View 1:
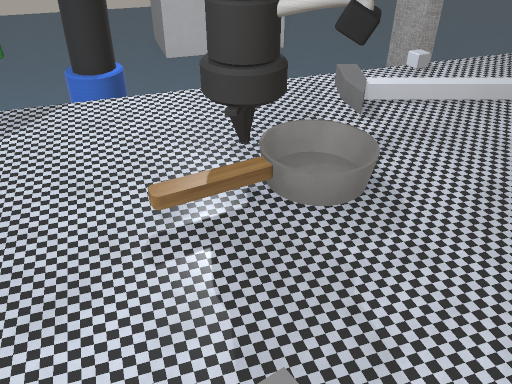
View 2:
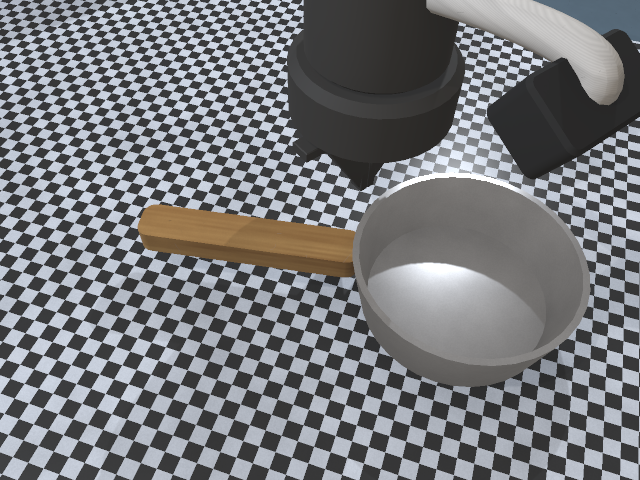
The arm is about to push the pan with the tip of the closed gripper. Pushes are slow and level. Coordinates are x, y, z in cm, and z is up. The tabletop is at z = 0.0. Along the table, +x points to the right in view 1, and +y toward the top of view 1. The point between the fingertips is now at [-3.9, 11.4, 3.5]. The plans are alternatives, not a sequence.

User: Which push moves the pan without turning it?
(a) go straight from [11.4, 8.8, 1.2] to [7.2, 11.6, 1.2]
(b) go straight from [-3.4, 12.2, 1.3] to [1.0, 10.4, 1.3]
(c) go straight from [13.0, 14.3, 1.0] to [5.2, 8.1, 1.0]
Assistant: (b)
